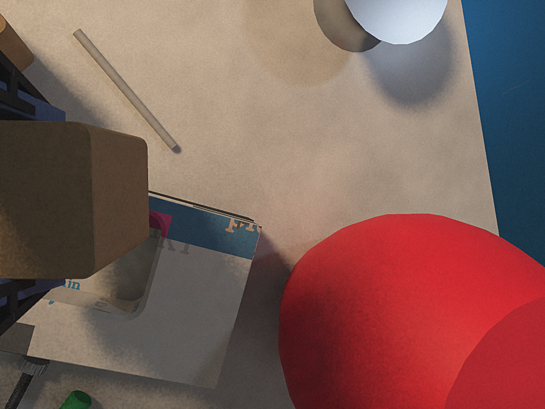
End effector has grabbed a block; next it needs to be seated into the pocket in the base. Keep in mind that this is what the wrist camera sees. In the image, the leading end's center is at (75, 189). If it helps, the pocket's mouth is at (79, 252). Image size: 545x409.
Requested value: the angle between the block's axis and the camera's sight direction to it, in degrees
24
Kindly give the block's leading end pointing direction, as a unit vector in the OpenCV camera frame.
[-0.04, -0.11, 0.99]
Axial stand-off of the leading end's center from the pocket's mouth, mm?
24.3 mm
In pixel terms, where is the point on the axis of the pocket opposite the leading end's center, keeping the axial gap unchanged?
(61, 264)
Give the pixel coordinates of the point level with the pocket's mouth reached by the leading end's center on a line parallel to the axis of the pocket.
(91, 189)
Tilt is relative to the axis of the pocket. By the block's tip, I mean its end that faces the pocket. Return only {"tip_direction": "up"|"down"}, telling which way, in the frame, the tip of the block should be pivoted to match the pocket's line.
{"tip_direction": "down"}
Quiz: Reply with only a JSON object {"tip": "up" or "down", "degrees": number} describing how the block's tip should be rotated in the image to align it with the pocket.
{"tip": "down", "degrees": 3}
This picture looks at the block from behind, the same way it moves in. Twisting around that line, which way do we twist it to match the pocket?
Clockwise.
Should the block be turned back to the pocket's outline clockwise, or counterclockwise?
clockwise
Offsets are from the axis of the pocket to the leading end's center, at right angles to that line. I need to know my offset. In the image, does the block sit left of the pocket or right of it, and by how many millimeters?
Right of it, 5.0 mm
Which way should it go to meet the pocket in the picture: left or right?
Left
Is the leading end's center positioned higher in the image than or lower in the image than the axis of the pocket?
higher
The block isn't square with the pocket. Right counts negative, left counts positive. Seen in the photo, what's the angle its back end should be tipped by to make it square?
-10°
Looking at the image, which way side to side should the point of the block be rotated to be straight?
Left
